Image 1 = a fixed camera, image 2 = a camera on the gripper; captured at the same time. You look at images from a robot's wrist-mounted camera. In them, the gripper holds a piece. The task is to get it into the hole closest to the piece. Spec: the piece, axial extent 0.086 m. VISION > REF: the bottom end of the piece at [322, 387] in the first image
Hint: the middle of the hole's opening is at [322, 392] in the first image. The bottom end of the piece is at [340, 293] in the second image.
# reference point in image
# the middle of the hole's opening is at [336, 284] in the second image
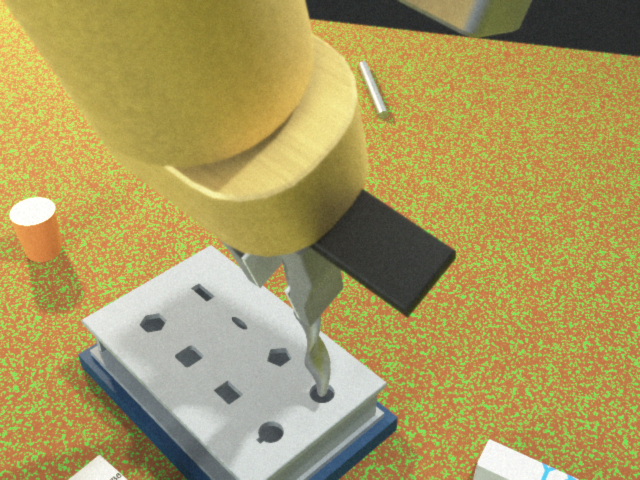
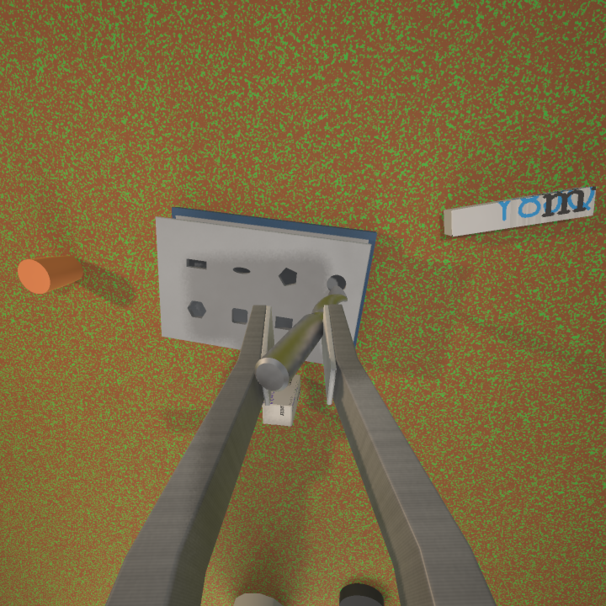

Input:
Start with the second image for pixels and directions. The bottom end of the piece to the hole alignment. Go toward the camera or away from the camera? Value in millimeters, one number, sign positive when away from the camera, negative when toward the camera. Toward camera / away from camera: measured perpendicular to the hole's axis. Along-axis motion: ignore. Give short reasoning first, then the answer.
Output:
The second image: leading end at [340, 293], hole at [336, 284]
The first image: leading end at [322, 387], hole at [322, 392]
Let g be the gap along the axis, d the offset away from the second image's camera, and s the offset to the right in the second image
s ≈ 2.7 mm
In the second image it looks 4.7 mm out along the axis: 0.26 g + 0.97 d - 0.03 s = 4.7
In the first image it looks 2.2 mm out along the axis: 0.61 g - 0.58 d - 0.54 s = 2.2
Solving: g = 8.5 mm, d = 2.6 mm
Answer: -2.6
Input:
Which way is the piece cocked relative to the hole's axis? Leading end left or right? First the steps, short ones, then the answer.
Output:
Leading end at [340, 293]
50 mm back along its center line: [311, 328]
If it were straight, that would be at [337, 331]
The difference has a component of 26.9 px left
At about 2.66 px/mm, that's 26.9 / 2.66 = 10.1 mm
Its back end leans asin(10.1 / 50) = 12° that way, so its leading end points right
Answer: Right
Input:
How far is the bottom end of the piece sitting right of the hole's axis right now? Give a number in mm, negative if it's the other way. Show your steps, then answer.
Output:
Leading end at [340, 293], hole at [336, 284]
Gap along the axis ≈ 8.5 mm
Pushed straight in, it lands at [340, 289]
Its miss has a component of 4.9 px right
Scale that way ≈ 1.8 px/mm
Offset = 4.9 / 1.8 = 2.7 mm
Answer: 2.7
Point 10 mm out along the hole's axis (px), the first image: [322, 377]
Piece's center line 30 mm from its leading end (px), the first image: [311, 332]
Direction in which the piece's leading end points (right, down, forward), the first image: [0.15, 0.82, 0.55]
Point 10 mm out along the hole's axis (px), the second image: [335, 289]
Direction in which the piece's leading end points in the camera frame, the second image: [0.34, -0.29, 0.90]
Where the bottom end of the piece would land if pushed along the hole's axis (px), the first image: [322, 400]
